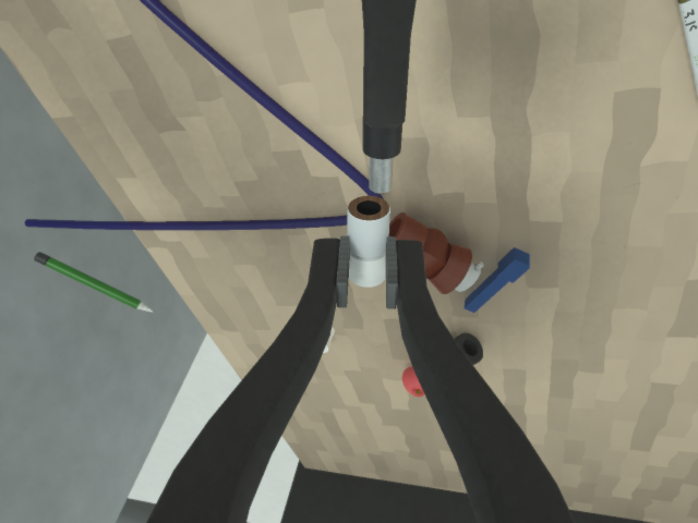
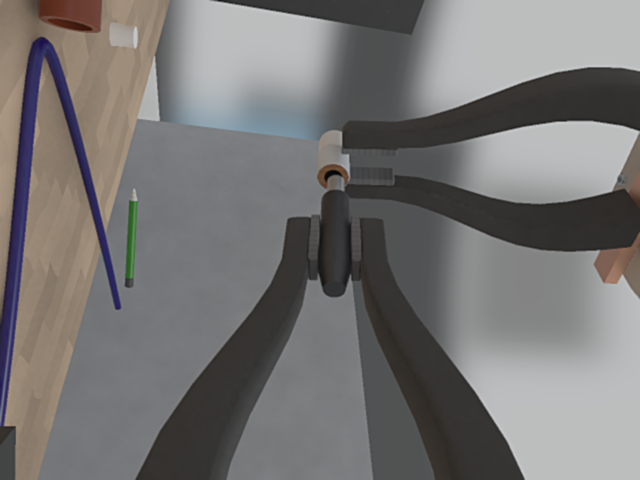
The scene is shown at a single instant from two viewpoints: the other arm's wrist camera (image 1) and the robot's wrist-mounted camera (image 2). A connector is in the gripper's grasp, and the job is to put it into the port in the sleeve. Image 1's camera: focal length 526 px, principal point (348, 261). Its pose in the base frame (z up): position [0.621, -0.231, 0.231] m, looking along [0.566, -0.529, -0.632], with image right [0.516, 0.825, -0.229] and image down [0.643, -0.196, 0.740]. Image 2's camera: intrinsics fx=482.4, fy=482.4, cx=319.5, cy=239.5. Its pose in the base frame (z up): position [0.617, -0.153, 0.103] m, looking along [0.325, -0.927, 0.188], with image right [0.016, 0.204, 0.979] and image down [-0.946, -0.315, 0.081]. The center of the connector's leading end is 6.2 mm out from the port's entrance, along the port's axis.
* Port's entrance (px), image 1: (368, 207)
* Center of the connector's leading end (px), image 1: (380, 189)
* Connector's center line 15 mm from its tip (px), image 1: (382, 133)
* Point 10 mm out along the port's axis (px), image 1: (369, 173)
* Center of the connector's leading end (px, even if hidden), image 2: (336, 181)
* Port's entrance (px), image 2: (333, 177)
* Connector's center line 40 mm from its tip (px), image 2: (334, 267)
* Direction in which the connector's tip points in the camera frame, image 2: [0.04, -0.65, 0.76]
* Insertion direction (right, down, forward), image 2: [0.04, -0.65, 0.76]
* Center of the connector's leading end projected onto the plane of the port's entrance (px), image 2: (336, 170)
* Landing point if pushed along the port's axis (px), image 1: (379, 210)
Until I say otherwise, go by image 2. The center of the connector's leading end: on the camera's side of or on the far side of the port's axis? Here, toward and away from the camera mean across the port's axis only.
Camera's side
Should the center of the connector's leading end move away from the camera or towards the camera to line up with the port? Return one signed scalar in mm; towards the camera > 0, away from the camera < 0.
-2.7
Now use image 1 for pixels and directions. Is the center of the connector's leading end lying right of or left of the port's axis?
Right
